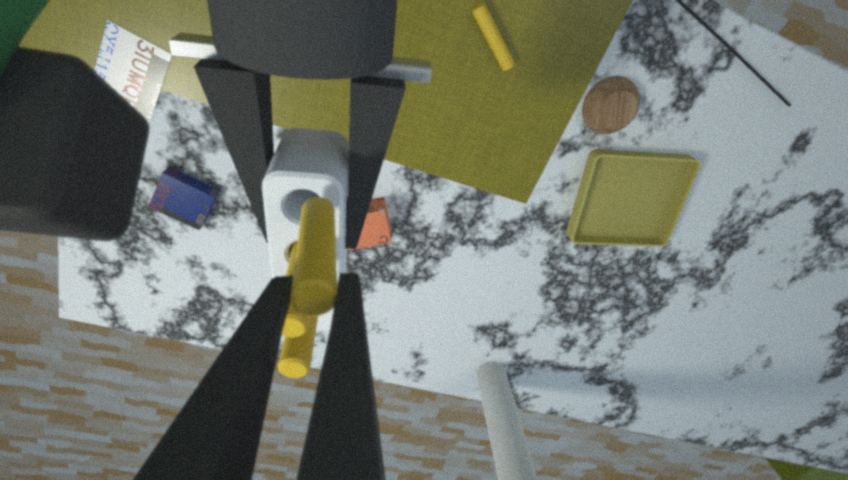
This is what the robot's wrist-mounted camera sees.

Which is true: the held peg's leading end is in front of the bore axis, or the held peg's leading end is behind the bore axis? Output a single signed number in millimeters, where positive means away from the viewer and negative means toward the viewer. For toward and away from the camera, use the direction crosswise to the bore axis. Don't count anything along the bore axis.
-5.0
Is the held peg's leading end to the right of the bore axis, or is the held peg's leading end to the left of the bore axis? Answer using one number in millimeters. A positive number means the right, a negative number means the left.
+5.8
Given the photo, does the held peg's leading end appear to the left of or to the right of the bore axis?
right
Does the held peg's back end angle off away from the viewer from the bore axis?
no
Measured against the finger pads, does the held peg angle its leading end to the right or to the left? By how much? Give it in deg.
left, 10°
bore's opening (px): (304, 207)
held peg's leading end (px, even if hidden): (318, 210)
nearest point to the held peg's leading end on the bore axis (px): (301, 216)
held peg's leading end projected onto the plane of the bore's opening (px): (320, 201)
